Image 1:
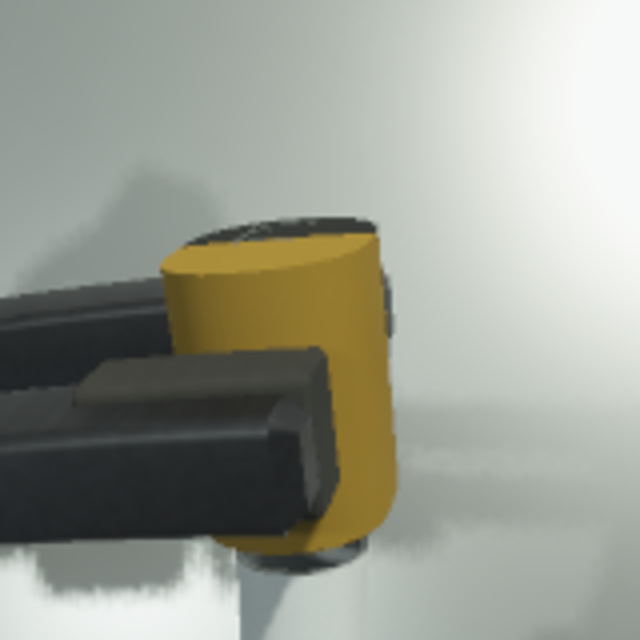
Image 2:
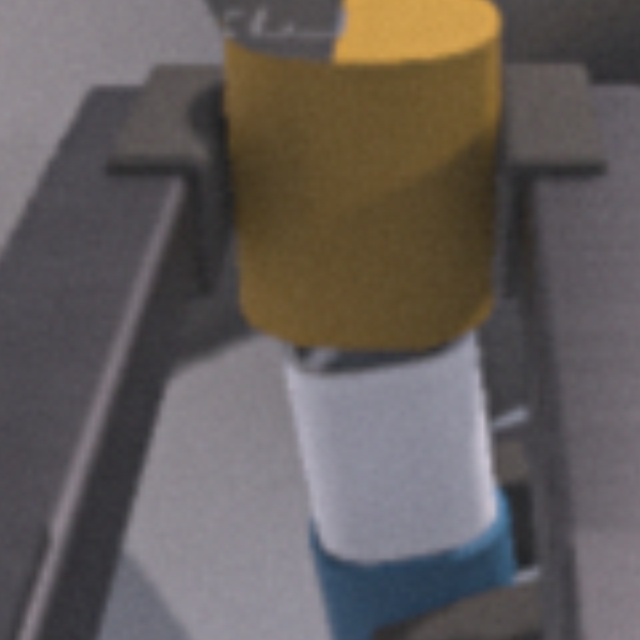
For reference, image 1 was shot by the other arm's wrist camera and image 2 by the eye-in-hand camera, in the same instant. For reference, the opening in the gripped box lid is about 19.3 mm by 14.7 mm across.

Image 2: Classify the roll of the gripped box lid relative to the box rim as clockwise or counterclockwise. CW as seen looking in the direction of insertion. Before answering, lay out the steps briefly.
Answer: Across its leading end, its midline runs from (242, 294) to (493, 296)
Matched to the box rim, that would run from (241, 305) to (491, 286)
So it's rolled about 9° clockwise
Answer: clockwise
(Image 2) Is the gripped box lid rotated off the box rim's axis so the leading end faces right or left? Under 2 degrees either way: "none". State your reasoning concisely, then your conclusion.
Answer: Leading end at (367, 296)
20 mm back along its center line: (362, 100)
If it were straight, that would be at (335, 96)
The difference has a component of 26.2 px right
At about 11.37 px/mm, that's 26.2 / 11.37 = 2.3 mm
Its tail end leans asin(2.3 / 20) = 7° that way, so its leading end points left
Answer: left
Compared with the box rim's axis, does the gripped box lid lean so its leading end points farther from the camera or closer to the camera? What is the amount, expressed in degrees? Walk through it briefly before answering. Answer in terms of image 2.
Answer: If it were straight, the gripped box lid would be seen about 63° from end-on
It's seen about 59° from end-on
Its tail end leans 63 - 59 = 4° closer to the camera, so its leading end points farther from the camera
Answer: 4 degrees farther
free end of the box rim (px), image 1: (303, 541)
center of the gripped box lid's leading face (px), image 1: (303, 502)
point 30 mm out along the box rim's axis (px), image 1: (297, 255)
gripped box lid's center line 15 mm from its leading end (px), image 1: (286, 366)
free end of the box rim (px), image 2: (377, 335)
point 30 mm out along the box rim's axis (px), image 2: (329, 34)
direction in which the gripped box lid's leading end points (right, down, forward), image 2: [0.00, 0.88, 0.47]
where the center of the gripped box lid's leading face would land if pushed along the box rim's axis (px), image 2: (373, 335)
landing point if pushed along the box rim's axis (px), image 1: (304, 540)
